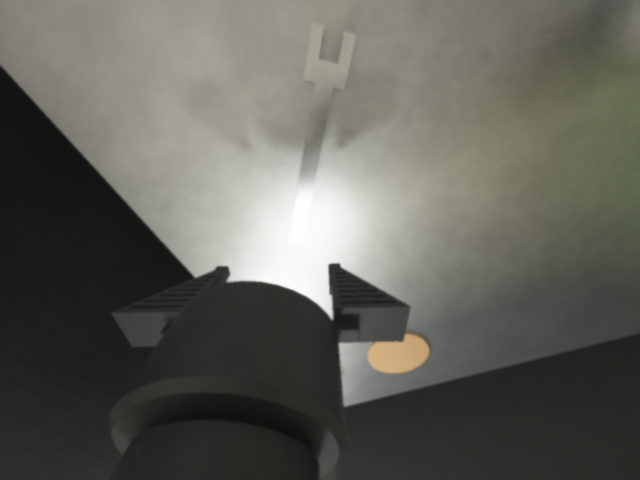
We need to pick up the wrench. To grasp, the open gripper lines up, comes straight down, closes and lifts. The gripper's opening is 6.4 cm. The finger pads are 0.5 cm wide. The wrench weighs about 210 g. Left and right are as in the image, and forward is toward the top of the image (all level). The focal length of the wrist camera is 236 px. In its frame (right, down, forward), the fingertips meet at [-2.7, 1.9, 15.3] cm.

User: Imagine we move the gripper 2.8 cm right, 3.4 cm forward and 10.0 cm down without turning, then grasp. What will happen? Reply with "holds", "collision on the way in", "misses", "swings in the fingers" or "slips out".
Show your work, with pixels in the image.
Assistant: Open fingertips: [288, 179] and [355, 177]
Their height above the table: 0.5 cm
Way in: clear.
The fingers overlap it by 0.4 cm from their tips.
Width at the pads: 1.4 cm
Once gripped, the pads press on it about 5° from head-on.
Weight: about 210 g
Center of mass: [313, 146], 3.0 cm horizontally from the middle of where it's gripped
The pads can hold that.
Answer: holds

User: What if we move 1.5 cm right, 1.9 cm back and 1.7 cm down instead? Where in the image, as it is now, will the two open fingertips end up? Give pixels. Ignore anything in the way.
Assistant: [262, 277] and [347, 275]

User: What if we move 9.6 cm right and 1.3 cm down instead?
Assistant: [373, 259] and [465, 256]

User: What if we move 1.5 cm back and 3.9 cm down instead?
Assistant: [249, 257] and [326, 255]

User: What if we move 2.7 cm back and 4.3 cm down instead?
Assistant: [252, 265] and [326, 264]

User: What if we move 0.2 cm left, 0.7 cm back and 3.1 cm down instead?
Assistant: [242, 253] and [324, 251]

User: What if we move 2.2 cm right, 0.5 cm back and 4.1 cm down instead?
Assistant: [275, 245] and [354, 243]

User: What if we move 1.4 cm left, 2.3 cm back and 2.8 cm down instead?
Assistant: [229, 272] and [308, 270]

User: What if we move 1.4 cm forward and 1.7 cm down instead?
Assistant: [234, 238] and [327, 236]
